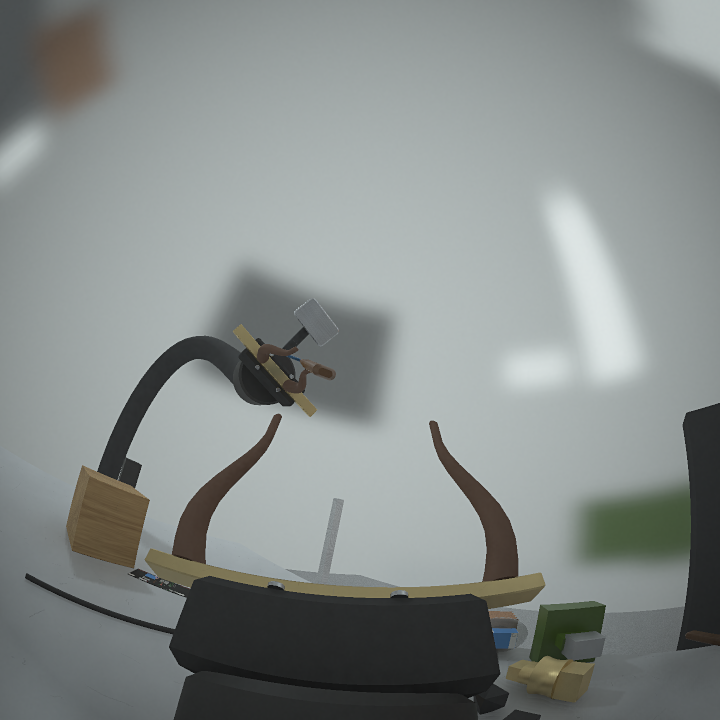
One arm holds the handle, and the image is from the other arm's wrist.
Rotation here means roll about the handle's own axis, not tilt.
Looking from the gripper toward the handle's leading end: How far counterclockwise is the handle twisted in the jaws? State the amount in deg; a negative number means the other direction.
-27

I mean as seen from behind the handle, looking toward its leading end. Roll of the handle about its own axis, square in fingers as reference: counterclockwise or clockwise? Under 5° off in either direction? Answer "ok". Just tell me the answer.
Clockwise

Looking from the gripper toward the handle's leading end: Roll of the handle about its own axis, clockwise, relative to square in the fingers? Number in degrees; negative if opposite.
27

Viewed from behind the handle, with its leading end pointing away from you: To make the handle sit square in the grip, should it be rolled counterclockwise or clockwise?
Counterclockwise
